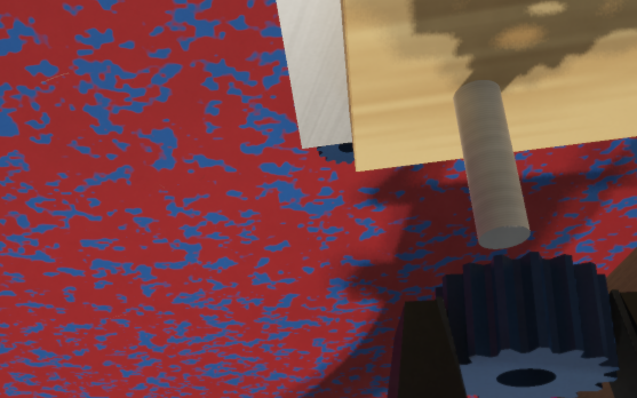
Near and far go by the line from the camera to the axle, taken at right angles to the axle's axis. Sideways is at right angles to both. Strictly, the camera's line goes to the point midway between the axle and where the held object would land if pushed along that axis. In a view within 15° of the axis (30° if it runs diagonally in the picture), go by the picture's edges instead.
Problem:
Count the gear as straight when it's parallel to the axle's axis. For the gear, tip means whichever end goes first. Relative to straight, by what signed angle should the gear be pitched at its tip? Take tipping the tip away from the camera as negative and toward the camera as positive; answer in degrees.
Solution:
+2°
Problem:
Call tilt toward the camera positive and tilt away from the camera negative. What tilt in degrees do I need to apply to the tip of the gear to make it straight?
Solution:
+2°
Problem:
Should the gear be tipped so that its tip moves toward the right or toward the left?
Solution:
Its tip should move toward the left.
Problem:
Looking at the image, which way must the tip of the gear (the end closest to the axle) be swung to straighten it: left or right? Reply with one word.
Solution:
left
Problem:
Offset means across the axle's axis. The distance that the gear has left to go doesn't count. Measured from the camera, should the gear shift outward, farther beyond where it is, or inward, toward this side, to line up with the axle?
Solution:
Outward
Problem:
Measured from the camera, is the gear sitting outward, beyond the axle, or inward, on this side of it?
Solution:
Inward
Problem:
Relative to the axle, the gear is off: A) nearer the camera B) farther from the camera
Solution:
A
